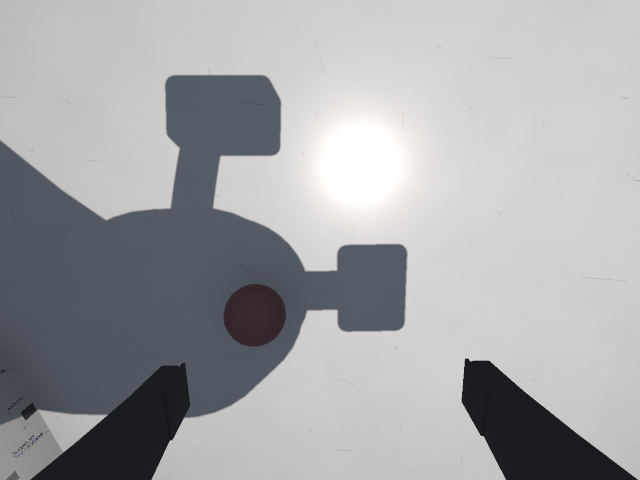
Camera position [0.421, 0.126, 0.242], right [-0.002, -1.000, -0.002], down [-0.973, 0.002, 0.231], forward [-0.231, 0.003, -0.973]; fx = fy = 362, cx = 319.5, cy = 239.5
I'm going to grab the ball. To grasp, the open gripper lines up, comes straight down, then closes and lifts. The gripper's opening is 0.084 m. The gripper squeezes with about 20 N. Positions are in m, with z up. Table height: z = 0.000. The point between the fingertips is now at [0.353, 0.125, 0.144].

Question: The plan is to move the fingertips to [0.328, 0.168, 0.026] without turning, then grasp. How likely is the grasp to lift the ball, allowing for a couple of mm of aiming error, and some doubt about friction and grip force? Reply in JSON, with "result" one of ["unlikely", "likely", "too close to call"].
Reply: {"result": "too close to call"}

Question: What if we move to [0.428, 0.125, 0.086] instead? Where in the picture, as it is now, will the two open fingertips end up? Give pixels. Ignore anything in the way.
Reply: [222, 137] and [425, 133]

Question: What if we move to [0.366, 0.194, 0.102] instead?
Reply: [54, 291] and [258, 288]

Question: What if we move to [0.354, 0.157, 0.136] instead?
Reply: [98, 366] and [355, 362]

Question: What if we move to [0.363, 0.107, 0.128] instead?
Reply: [253, 329] and [498, 325]

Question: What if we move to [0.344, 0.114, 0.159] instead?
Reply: [212, 446] and [522, 442]

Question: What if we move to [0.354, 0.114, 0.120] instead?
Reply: [240, 340] and [468, 337]

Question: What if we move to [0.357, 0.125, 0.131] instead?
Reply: [201, 350] and [448, 346]

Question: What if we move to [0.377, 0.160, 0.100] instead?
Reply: [135, 266] and [340, 262]
